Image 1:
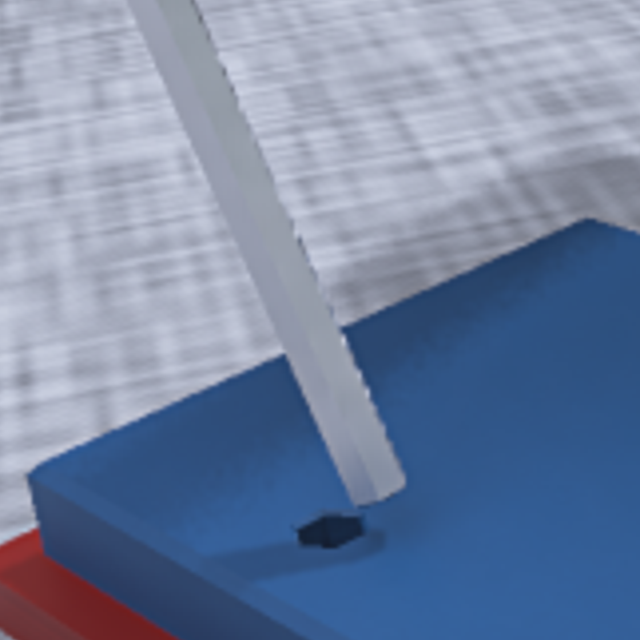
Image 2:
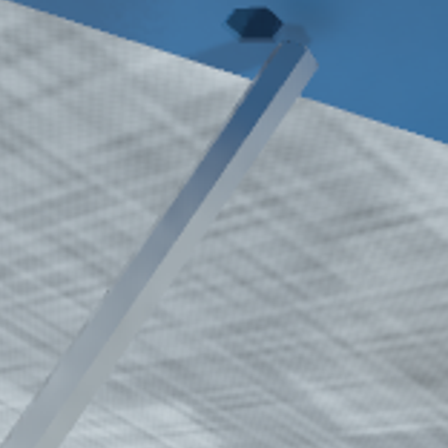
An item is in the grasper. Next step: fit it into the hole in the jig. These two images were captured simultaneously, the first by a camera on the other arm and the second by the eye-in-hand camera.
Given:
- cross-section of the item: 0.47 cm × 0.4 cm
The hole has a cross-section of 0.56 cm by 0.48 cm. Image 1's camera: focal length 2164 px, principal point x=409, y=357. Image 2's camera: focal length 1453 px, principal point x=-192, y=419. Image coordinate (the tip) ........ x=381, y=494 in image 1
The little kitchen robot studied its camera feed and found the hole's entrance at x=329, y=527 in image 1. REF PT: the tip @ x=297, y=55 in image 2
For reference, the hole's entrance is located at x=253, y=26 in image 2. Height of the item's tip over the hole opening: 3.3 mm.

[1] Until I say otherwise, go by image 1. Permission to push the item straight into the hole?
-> Not yet. Tilt the item's tail end 14.9 deg right and 12.2 deg towards the camera, pivoting on its tip. Twist it 5.7 deg counterclockwise, as seen from its tail end. Move the item 4.1 mm left and 2.2 mm away from the camera. Then push it straight in.
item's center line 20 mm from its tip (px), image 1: x=269, y=243
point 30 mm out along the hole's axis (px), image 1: x=267, y=143
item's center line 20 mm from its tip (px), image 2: x=187, y=216
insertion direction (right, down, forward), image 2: [0.28, -0.91, 0.30]
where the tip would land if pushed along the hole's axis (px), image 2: x=303, y=27
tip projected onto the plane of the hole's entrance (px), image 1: x=387, y=533
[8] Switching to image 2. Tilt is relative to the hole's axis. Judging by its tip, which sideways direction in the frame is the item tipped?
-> Right
